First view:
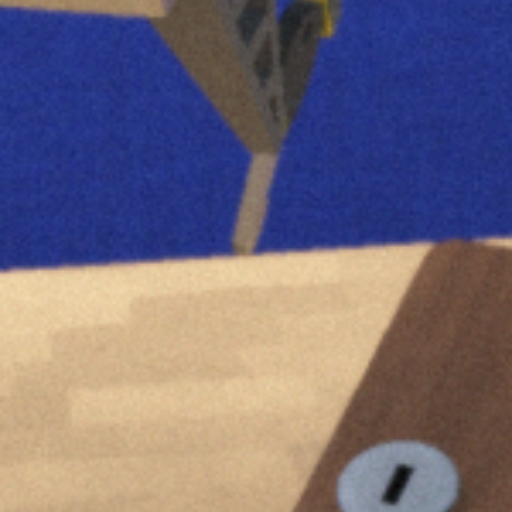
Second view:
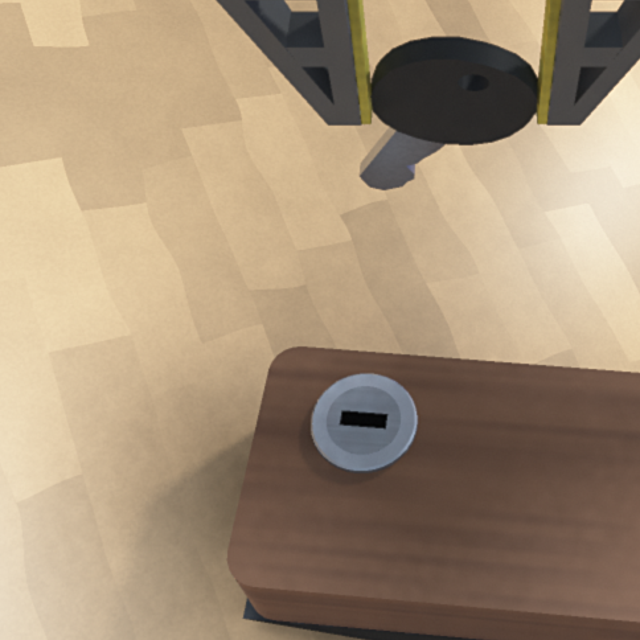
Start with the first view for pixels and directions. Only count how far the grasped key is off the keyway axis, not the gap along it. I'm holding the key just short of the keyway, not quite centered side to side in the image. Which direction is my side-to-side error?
Leftward.
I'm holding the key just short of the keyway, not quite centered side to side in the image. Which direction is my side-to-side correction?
Rightward.
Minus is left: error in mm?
-17.2 mm
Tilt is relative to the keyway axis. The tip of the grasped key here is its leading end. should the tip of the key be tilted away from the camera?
yes
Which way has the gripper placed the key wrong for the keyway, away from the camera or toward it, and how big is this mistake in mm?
Away from the camera, 12.8 mm.
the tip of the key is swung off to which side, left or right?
left
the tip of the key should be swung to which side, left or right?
right
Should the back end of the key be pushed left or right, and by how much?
Left, 22.8°
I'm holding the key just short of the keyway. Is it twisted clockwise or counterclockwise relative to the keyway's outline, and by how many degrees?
Counterclockwise, 5.0 degrees.
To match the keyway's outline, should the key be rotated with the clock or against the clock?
with
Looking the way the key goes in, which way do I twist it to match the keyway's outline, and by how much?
Clockwise, 5.0°
